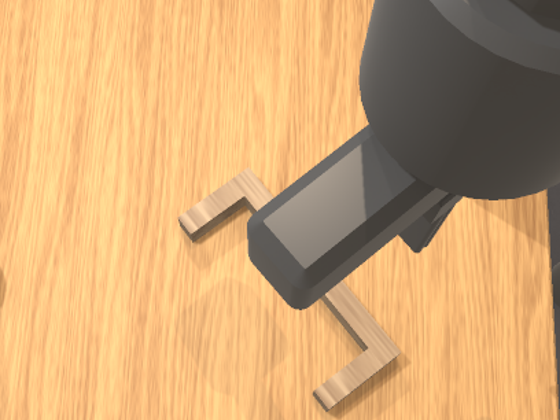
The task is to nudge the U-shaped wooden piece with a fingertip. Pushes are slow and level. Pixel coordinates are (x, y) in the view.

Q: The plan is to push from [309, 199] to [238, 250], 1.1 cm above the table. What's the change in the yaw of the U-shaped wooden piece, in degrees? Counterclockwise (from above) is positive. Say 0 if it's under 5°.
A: 24
